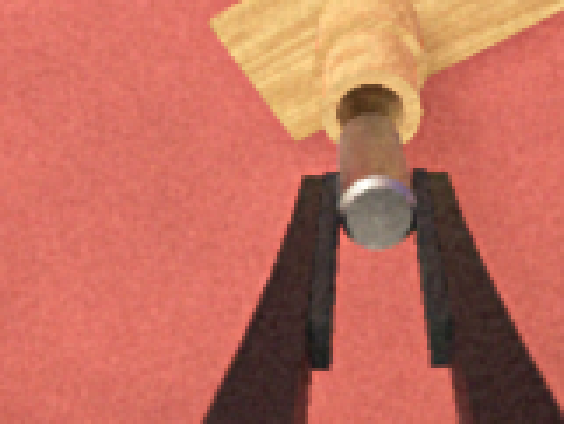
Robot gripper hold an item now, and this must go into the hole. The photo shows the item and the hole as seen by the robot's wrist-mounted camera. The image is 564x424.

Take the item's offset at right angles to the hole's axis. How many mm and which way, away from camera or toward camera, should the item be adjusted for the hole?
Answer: 2.0 mm toward the camera.

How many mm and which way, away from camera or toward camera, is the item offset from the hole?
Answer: 2.0 mm away from the camera.

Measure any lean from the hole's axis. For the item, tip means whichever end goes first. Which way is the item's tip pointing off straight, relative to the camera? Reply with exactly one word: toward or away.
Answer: away

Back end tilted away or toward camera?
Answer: toward

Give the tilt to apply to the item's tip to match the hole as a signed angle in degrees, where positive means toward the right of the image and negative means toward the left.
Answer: +2°

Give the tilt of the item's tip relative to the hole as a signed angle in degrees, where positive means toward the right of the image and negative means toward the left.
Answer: -2°

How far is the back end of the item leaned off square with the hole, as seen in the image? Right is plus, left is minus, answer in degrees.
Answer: 2°
